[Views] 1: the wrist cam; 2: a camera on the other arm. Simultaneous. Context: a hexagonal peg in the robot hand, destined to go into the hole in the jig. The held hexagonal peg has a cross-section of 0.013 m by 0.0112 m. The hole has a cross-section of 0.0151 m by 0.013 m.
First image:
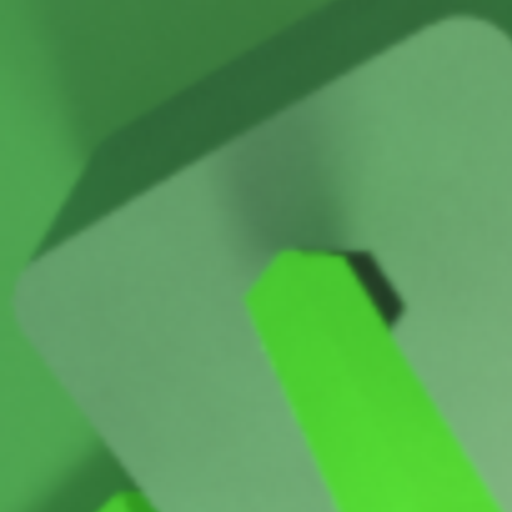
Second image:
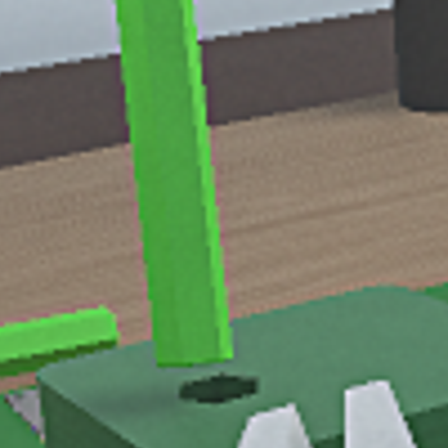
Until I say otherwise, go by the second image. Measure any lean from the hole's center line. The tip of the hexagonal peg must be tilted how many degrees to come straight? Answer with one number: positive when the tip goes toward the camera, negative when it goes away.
-16°

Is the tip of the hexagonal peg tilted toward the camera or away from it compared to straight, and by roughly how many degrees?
Toward the camera, 16°

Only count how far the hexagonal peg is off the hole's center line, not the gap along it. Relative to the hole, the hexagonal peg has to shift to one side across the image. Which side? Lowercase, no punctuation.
right

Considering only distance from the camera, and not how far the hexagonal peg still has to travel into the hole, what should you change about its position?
Move it farther from the camera

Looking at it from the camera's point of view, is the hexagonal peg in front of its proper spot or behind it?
front

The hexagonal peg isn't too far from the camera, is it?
No, it isn't.
